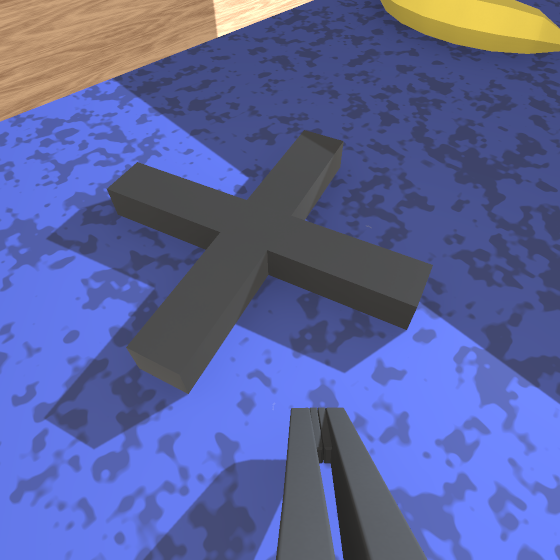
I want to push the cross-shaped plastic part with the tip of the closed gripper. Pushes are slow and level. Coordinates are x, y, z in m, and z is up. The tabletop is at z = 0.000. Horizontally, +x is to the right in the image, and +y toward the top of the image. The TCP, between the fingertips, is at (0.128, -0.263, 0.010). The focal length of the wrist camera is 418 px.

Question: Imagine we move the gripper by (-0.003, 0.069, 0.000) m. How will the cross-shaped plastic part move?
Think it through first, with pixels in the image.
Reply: The push goes from (317, 413) to (299, 245).
In the image, it goes mostly up.
The center of mass is at (257, 236).
The push's line passes right of the center of mass.
Pushing up, right of the center of mass, turns it counterclockwise.
Answer: It slides, and turns counterclockwise by about 10° (seen from above).
